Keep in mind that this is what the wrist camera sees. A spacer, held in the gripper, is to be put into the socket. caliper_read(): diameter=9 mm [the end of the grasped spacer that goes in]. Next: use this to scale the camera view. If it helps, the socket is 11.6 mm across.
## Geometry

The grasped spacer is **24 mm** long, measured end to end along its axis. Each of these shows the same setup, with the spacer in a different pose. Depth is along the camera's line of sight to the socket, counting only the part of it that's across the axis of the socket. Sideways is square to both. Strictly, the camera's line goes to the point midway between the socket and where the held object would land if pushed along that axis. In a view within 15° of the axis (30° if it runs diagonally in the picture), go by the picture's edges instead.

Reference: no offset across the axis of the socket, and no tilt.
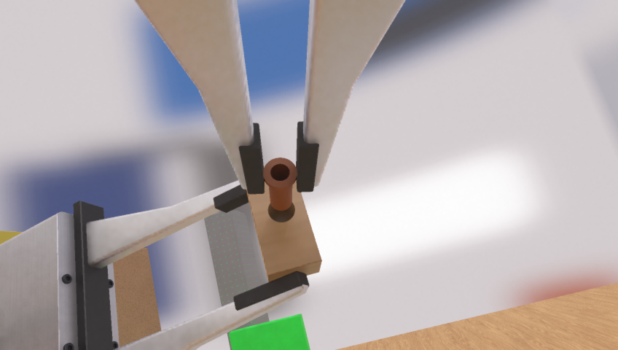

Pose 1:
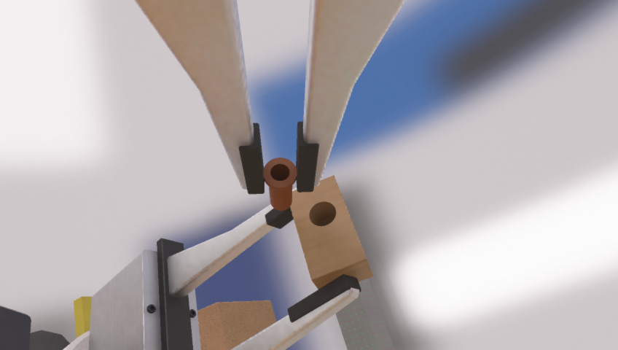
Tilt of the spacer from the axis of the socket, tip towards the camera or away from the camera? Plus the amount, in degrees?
14 degrees away

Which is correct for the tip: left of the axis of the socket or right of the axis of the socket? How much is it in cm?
1.22 cm left

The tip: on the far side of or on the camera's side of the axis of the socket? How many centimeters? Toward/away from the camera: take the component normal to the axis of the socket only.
0.84 cm to the far side

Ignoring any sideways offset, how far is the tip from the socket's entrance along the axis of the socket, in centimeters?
1.12 cm

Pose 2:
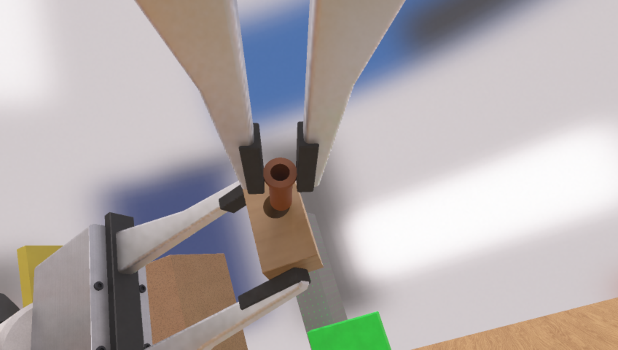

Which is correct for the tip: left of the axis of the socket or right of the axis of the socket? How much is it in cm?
0.26 cm right

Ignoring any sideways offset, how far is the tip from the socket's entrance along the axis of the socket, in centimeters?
0.44 cm

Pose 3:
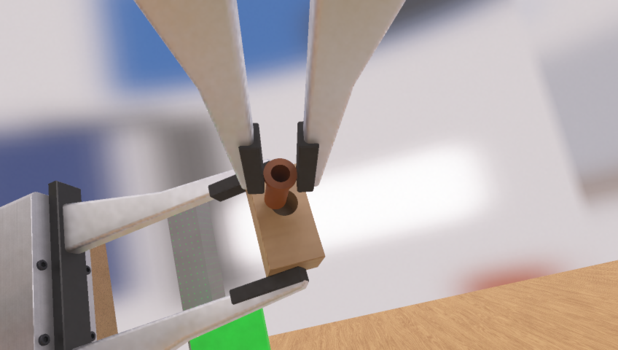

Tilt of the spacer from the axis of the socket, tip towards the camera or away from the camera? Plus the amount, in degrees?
0 degrees

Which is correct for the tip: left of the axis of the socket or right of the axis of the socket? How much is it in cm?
0.39 cm left

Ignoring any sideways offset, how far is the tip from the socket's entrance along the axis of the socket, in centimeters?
0.22 cm

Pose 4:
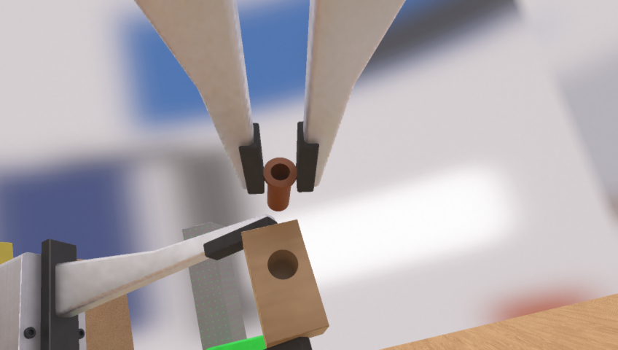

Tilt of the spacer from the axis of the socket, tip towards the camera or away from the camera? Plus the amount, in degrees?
0 degrees

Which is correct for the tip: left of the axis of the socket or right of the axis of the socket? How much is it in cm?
0.43 cm left

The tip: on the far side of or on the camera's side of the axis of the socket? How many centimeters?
2.59 cm to the far side

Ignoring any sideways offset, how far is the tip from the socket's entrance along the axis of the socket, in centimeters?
0.01 cm
